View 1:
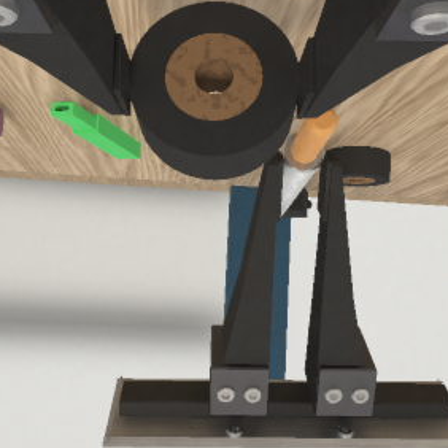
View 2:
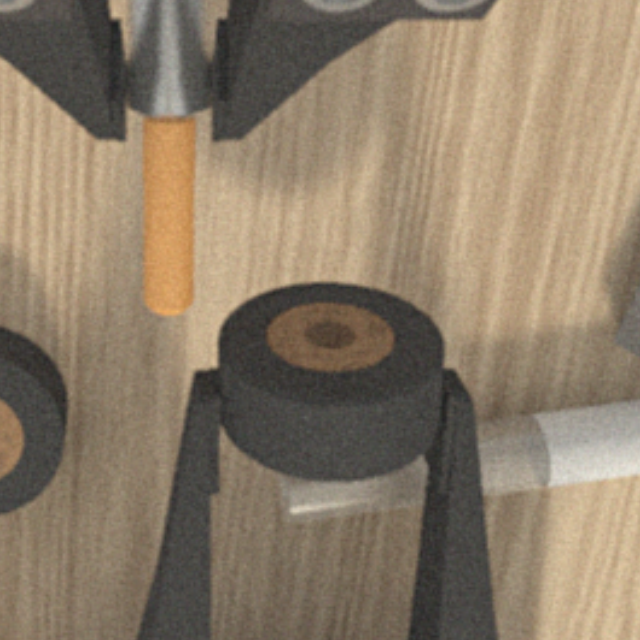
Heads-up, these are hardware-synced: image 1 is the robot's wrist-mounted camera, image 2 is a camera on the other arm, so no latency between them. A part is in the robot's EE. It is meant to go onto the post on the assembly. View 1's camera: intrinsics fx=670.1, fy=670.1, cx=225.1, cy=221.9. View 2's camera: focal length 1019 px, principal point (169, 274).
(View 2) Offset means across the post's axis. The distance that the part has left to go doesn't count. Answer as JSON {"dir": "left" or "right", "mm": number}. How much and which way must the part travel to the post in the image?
{"dir": "left", "mm": 24.8}
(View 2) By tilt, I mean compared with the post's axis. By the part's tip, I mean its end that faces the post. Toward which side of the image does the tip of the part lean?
Left
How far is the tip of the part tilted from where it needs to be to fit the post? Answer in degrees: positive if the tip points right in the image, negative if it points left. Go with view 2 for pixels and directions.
-2°
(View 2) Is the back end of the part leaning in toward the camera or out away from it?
away
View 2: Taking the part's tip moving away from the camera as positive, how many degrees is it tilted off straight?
-8°
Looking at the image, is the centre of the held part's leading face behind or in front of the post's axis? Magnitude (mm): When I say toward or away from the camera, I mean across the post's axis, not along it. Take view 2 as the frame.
behind, 2.7 mm
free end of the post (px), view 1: (322, 118)
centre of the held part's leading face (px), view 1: (215, 107)
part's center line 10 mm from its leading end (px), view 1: (214, 86)
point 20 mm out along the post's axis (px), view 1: (340, 89)
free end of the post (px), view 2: (169, 308)
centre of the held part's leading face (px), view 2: (330, 334)
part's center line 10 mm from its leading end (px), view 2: (328, 387)
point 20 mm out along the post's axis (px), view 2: (169, 423)
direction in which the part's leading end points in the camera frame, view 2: [-0.04, -0.87, -0.49]
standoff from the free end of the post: 4.7 mm
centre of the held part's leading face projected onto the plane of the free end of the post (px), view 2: (331, 307)
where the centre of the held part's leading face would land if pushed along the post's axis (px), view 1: (215, 114)
